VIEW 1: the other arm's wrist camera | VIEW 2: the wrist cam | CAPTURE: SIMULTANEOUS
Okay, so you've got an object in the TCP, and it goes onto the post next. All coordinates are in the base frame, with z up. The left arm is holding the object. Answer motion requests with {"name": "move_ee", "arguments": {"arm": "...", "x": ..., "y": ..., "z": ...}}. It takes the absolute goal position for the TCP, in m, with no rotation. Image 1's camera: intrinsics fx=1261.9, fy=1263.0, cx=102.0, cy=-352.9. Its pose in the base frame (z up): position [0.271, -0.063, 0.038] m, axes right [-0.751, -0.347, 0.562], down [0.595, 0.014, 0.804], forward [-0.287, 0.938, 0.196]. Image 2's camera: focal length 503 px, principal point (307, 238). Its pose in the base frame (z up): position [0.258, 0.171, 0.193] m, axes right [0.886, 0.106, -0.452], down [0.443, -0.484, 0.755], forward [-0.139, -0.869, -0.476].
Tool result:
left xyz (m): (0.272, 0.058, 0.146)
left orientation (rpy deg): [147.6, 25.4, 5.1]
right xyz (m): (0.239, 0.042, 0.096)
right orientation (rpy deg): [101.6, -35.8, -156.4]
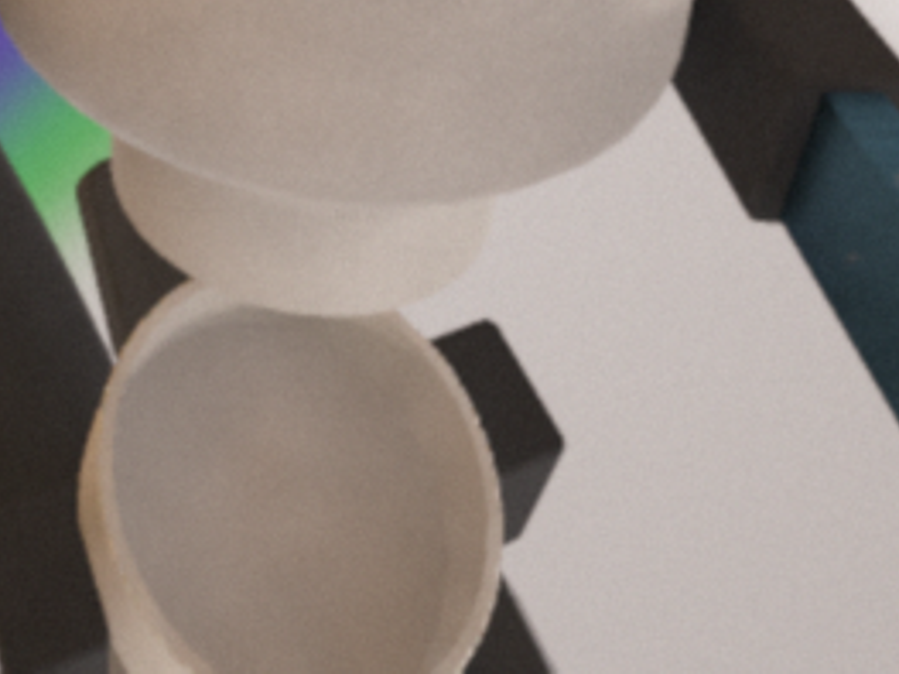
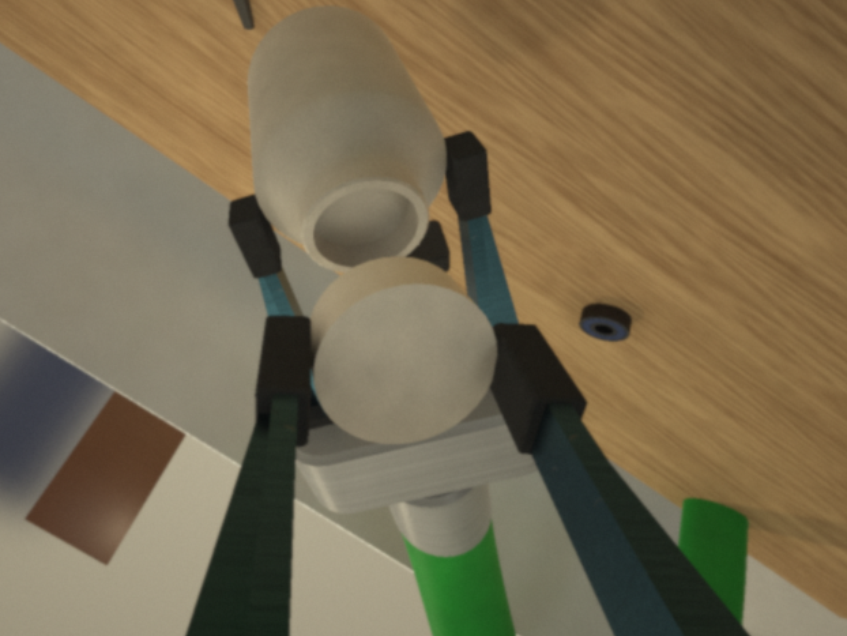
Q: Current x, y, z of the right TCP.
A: (0.239, 0.042, 0.096)
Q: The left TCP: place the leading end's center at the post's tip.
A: {"name": "move_ee", "arguments": {"arm": "left", "x": 0.255, "y": 0.055, "z": 0.120}}
